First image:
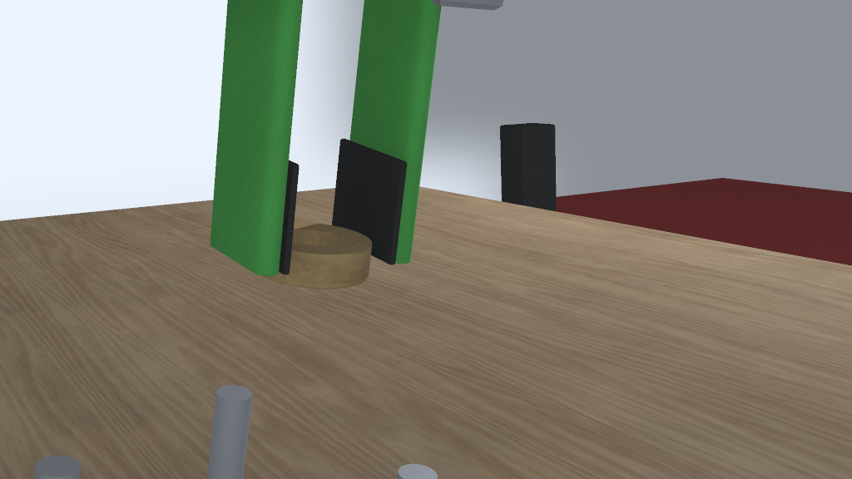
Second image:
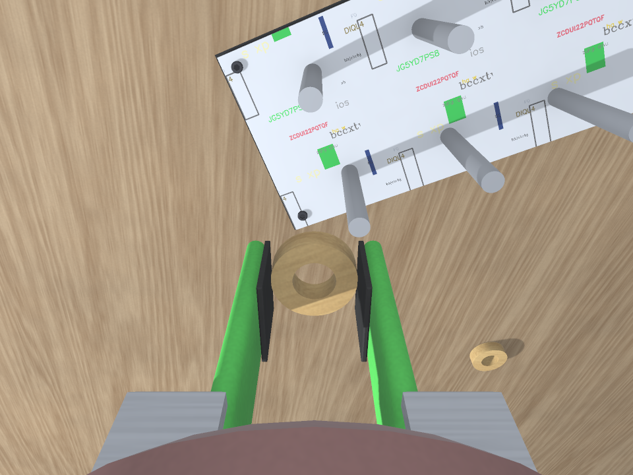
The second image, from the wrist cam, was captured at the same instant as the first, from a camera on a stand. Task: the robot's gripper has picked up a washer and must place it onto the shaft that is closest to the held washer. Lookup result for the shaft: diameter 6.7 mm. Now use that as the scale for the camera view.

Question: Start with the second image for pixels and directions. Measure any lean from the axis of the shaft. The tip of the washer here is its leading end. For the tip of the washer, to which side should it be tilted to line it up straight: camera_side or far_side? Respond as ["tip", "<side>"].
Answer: ["tip", "far_side"]

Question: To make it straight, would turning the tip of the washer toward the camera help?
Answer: No

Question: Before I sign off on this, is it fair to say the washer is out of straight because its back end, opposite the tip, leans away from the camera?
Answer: Yes

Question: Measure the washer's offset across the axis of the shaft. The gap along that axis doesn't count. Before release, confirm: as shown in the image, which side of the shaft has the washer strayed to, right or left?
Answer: Left

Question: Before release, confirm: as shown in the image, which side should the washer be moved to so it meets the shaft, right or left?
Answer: Right
